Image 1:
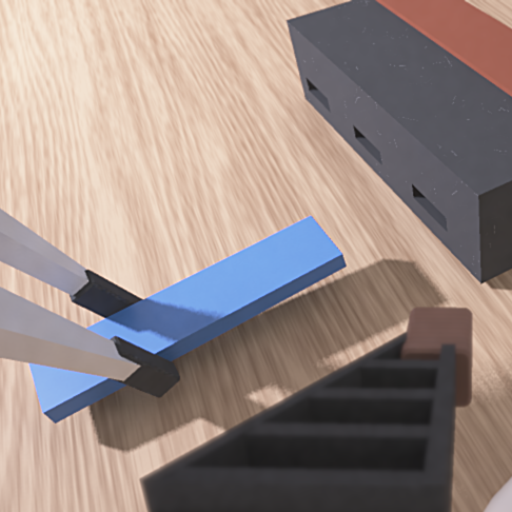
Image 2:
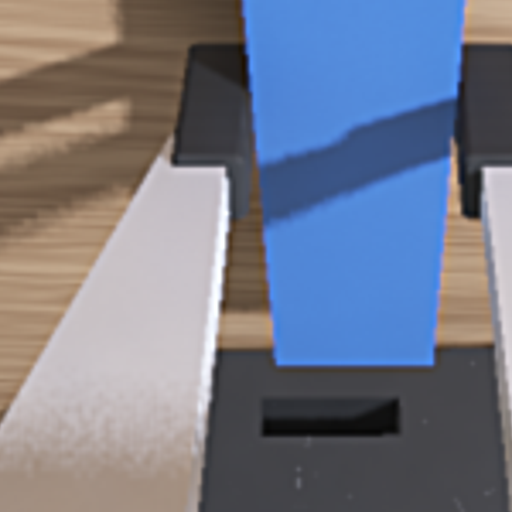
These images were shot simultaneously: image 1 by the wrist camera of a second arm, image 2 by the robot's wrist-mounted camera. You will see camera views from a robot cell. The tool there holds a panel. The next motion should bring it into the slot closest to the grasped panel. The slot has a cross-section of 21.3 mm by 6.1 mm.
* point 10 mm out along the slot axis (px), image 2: (332, 393)
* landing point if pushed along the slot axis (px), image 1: (424, 198)
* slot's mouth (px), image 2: (330, 417)
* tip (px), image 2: (354, 345)
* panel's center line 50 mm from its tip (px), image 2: (354, 147)
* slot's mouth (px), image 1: (429, 207)
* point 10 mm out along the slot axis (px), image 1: (402, 219)
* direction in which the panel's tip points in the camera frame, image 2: [0.00, 0.63, 0.78]

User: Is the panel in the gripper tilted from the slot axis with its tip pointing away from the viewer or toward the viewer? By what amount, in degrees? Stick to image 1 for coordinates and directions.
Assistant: toward, 1 degree

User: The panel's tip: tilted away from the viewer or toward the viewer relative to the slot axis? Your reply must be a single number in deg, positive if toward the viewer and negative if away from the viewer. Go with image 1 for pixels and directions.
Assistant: 1
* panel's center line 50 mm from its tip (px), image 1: (171, 322)
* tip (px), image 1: (328, 240)
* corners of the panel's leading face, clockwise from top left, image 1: (311, 215), (342, 253), (346, 266), (315, 228)
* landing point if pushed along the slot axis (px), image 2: (347, 430)

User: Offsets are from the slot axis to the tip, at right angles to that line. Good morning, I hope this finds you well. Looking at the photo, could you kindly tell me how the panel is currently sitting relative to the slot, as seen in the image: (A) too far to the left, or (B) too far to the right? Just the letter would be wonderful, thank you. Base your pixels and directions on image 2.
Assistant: B

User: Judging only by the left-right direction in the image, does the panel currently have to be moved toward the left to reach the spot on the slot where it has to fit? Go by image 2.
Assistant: Yes

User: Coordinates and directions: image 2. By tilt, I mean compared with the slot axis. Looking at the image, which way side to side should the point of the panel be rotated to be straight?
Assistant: Left

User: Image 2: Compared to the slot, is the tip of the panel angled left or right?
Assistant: Right.
